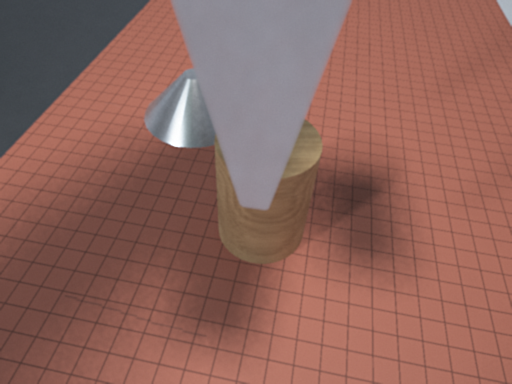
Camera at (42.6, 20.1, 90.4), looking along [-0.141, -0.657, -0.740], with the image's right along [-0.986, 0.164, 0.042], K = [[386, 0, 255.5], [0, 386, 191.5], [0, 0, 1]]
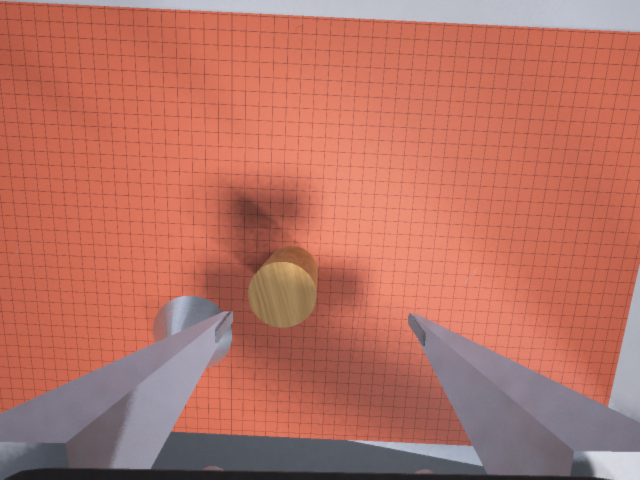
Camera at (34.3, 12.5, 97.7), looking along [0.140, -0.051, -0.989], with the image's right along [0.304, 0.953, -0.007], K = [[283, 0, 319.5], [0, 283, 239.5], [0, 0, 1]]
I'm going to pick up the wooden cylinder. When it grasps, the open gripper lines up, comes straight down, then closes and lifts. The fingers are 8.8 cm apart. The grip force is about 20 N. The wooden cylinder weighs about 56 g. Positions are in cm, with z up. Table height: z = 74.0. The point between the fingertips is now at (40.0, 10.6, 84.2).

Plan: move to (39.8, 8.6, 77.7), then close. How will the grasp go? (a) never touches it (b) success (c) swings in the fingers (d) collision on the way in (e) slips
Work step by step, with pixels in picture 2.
Open fingertips: (234, 284) and (354, 286)
Their height above the table: 3.7 cm
Way in: clear.
The fingers overlap it by 2.3 cm from their tips.
Width at the pads: 4.4 cm
Once gripped, the pads press on it head-on.
Weight: about 56 g
Center of mass: (287, 281), 0.1 cm horizontally from the middle of where it's gripped
The pads can hold that.
Answer: b
